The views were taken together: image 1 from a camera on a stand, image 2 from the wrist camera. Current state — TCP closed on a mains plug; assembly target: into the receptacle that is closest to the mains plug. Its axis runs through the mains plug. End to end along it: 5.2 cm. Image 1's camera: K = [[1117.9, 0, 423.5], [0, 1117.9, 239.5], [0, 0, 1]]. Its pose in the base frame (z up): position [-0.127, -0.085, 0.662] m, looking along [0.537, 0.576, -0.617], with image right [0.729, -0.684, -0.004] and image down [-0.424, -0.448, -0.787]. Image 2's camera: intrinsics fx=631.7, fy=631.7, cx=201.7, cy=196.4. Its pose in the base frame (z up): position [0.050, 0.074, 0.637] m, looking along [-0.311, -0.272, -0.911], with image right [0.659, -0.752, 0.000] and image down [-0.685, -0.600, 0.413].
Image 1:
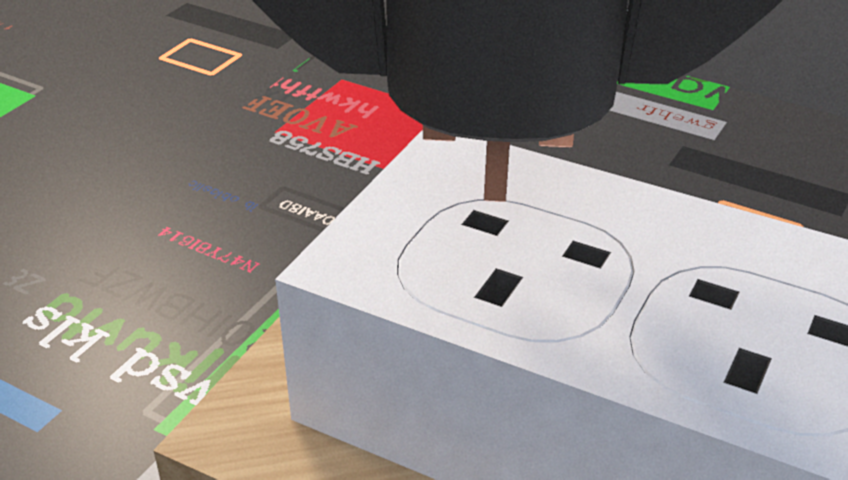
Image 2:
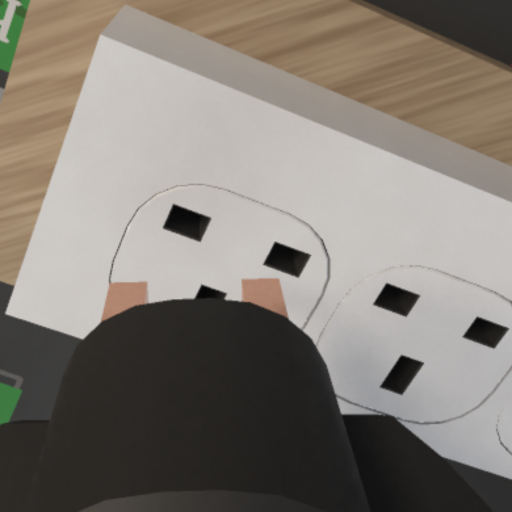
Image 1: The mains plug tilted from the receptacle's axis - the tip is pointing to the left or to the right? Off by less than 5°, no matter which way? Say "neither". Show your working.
Tip at [496, 167]
30 mm back along its center line: [505, 17]
If it were straight, that would be at [502, 18]
The difference has a component of 2.3 px to the right
At about 6.0 px/mm, that's 2.3 / 6.0 = 0.4 mm
Its rear end leans asin(0.4 / 30) = 1° that way, so its tip points to the left
Answer: neither

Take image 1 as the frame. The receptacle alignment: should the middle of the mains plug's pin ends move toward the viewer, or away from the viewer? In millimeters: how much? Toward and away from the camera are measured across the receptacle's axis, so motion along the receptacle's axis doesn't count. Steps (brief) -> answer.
Image 1: tip at [496, 167], receptacle at [515, 264]
Image 2: tip at [196, 335], receptacle at [219, 279]
Let g be the gap along the axis, d the offset away from image 1's camera, and s the offset to the right in image 1
s ≈ -4.5 mm
In image 1 it looks 17.7 mm out along the axis: 0.77 g + 0.63 d + 0.01 s = 17.7
In image 2 it looks 9.6 mm out along the axis: 0.53 g - 0.85 d + 0.03 s = 9.6
Solving: g = 21.5 mm, d = 1.9 mm
Answer: 1.9 mm toward

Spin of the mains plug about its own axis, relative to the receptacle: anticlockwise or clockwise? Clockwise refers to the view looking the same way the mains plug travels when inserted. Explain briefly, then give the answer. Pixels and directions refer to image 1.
Across its tip, its midline runs from [419, 163] to [573, 170]
Matched to the receptacle, that would run from [428, 146] to [567, 188]
So it's rolled about 24° anticlockwise
Answer: anticlockwise
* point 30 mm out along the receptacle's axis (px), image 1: [523, 133]
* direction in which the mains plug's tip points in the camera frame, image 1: [-0.01, 0.79, 0.61]
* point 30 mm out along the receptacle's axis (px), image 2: [223, 376]
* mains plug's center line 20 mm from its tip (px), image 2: [196, 417]
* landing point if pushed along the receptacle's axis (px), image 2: [197, 271]
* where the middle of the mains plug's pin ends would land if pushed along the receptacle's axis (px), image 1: [492, 257]

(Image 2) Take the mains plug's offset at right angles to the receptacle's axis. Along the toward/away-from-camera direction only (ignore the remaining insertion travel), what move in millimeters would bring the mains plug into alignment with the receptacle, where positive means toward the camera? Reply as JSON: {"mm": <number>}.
{"mm": -1.8}

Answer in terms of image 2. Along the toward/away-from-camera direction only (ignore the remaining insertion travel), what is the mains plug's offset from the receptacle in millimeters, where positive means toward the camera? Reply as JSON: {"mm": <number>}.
{"mm": 1.8}

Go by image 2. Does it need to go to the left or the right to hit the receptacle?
right
